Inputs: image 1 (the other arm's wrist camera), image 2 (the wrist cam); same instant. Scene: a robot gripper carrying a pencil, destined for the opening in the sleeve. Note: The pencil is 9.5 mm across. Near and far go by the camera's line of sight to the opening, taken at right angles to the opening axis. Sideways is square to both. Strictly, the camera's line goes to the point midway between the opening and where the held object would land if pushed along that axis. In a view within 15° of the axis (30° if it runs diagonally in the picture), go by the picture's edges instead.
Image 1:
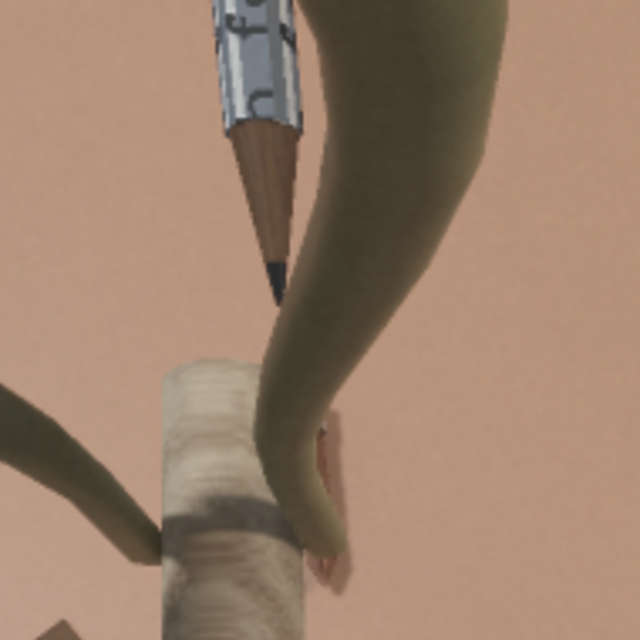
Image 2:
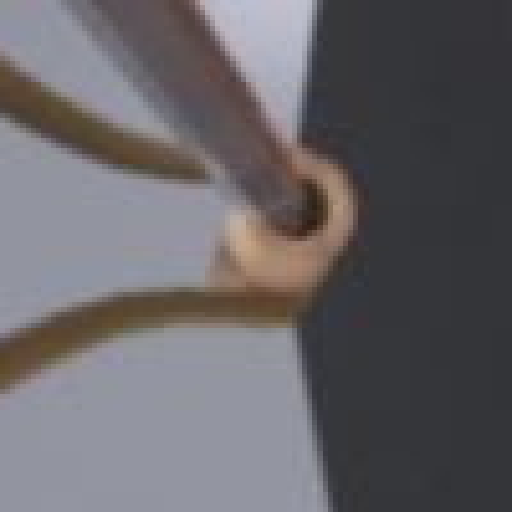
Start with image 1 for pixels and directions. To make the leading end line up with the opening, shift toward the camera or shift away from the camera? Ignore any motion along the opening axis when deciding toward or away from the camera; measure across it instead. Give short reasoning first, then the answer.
Image 1: leading end at (279, 306), opening at (232, 392)
Image 2: leading end at (298, 229), opening at (297, 205)
Let g be the gap along the axis, d the offset away from image 1's camera, and s the offset to the right in image 1
s ≈ 5.8 mm
In image 1 it looks 10.4 mm out along the axis: 0.89 g - 0.46 d + 0.01 s = 10.4
In image 2 it looks -2.9 mm out along the axis: 0.32 g + 0.64 d - 0.7 s = -2.9
Solving: g = 10.0 mm, d = -3.2 mm
Final answer: Away

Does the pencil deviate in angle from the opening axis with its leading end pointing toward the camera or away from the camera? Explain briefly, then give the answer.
Leading end at (279, 306)
20 mm back along its center line: (263, 122)
If it were straight, that would be at (277, 154)
The difference has a component of 37.9 px toward the camera
At about 6.09 px/mm, that's 37.9 / 6.09 = 6.2 mm
Its tail end leans asin(6.2 / 20) = 18° that way, so its leading end points away from the camera
Final answer: Away

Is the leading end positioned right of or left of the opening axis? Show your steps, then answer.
Leading end at (279, 306), opening at (232, 392)
Gap along the axis ≈ 10.0 mm
Pushed straight in, it lands at (281, 383)
Its miss has a component of 49.1 px right
Scale that way ≈ 8.5 px/mm
Offset = 49.1 / 8.5 = 5.8 mm
Final answer: Right

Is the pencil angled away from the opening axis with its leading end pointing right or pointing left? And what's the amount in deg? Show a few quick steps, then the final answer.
Leading end at (279, 306)
20 mm back along its center line: (263, 122)
If it were straight, that would be at (277, 154)
The difference has a component of 14.9 px left
At about 8.61 px/mm, that's 14.9 / 8.61 = 1.7 mm
Its tail end leans asin(1.7 / 20) = 5° that way, so its leading end points right
Final answer: Right, 5°
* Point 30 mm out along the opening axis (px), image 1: (229, 165)
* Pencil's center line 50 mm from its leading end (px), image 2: (206, 103)
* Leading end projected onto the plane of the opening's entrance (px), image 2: (288, 248)

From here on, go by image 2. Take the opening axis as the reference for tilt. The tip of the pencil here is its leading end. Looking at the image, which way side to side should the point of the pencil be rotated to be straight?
Left

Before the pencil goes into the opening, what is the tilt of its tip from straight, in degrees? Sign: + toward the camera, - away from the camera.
-9°

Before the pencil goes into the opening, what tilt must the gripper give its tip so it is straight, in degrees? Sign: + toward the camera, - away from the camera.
+9°
